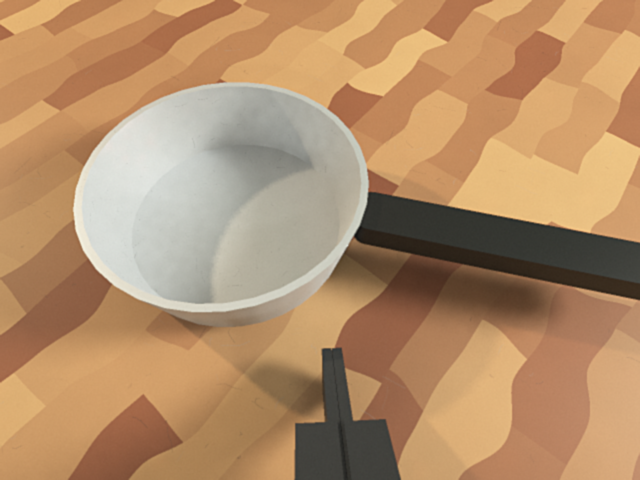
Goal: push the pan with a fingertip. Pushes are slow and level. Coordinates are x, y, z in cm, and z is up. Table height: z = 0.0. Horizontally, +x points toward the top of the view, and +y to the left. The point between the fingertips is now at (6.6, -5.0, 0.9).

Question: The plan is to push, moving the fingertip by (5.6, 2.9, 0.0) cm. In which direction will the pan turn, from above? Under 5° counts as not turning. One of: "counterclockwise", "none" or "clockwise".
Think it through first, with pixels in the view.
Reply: The push goes from (331, 368) to (275, 258).
In the view, it goes mostly up.
The center of mass is at (255, 212). Projected to the push's height, it's at (256, 219).
The push's line passes through the center of mass.
Pushing up, through the center of mass, slides it with almost no turn.
Answer: none
